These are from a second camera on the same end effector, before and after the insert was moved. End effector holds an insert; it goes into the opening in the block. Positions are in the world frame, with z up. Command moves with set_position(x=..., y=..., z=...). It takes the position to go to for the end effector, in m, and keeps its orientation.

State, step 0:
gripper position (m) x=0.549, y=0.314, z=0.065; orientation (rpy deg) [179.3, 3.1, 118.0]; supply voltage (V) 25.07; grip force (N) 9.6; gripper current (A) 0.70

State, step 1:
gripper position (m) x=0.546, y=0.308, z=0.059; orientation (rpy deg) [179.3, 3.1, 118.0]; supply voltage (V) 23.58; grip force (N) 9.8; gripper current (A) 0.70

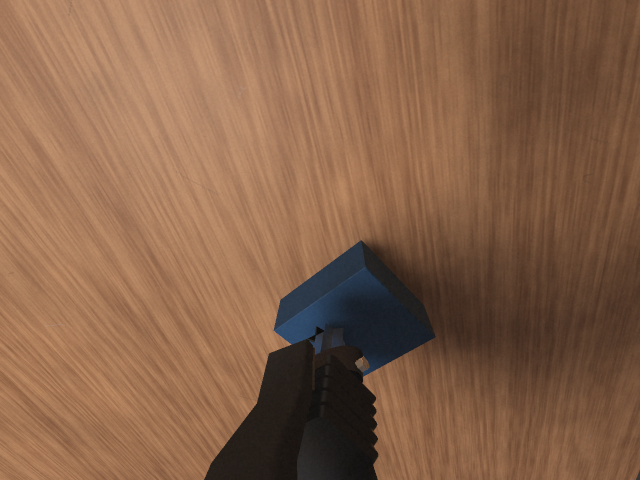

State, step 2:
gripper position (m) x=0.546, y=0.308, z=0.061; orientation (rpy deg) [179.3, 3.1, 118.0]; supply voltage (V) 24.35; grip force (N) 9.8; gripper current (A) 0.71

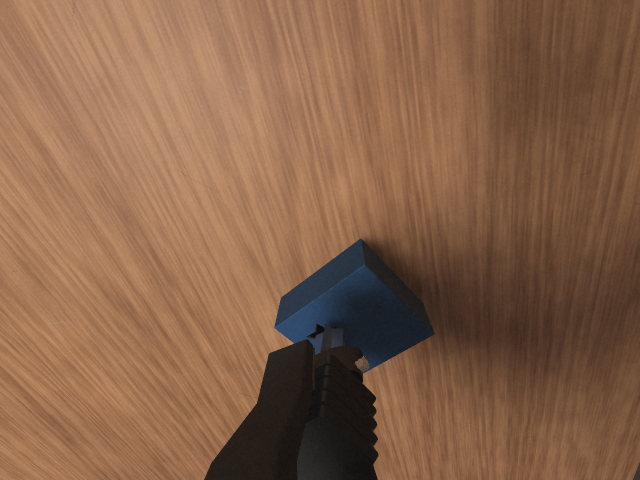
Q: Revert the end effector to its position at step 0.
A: set_position(x=0.549, y=0.314, z=0.065)

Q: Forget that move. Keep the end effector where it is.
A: set_position(x=0.546, y=0.308, z=0.061)

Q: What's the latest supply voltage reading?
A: 24.35 V
